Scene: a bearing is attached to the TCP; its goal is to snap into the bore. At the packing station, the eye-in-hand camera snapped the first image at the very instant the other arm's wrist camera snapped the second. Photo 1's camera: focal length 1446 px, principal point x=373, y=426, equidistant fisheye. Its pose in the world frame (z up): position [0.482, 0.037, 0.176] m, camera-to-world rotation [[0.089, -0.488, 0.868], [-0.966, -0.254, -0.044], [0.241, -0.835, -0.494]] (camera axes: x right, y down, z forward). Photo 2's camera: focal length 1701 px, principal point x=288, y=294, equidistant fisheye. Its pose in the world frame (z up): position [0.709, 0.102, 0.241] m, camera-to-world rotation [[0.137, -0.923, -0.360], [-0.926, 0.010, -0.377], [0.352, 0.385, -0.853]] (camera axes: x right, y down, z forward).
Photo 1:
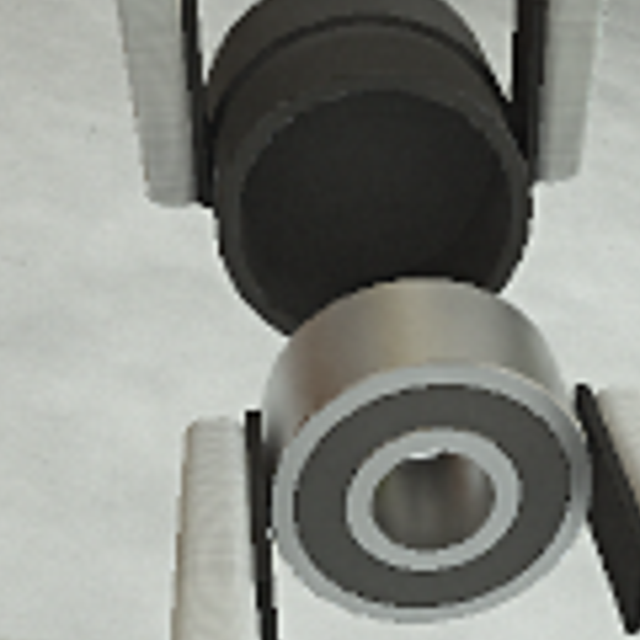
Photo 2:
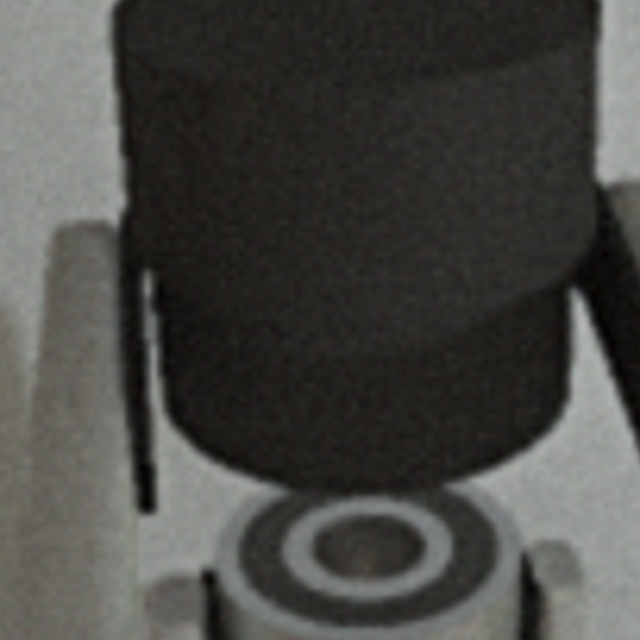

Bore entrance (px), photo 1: x=376, y=221
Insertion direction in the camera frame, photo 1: [-0.10, -0.56, 0.82]
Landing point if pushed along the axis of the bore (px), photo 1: x=385, y=293
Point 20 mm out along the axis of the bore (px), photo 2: x=370, y=553
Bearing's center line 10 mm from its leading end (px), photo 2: x=369, y=619
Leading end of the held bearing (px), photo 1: x=412, y=412
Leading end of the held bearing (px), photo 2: x=368, y=546
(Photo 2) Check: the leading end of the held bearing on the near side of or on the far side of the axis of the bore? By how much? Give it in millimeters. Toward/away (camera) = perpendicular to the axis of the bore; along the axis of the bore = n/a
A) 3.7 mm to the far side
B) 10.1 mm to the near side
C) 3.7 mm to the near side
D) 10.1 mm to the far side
D
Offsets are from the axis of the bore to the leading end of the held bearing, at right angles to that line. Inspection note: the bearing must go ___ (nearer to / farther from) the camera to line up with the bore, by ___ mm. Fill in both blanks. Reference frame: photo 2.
Nearer to, 10.1 mm
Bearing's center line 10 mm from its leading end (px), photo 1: x=425, y=466
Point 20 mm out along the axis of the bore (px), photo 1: x=395, y=302
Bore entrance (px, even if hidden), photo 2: x=366, y=381
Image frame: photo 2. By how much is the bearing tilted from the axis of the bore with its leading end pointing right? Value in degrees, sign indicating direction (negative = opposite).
0
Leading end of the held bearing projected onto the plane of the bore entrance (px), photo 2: x=362, y=329
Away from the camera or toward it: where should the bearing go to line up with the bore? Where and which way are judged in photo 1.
Toward it
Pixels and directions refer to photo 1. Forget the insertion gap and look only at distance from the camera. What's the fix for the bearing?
Move it toward the camera.
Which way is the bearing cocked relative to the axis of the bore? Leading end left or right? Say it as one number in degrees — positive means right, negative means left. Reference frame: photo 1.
0
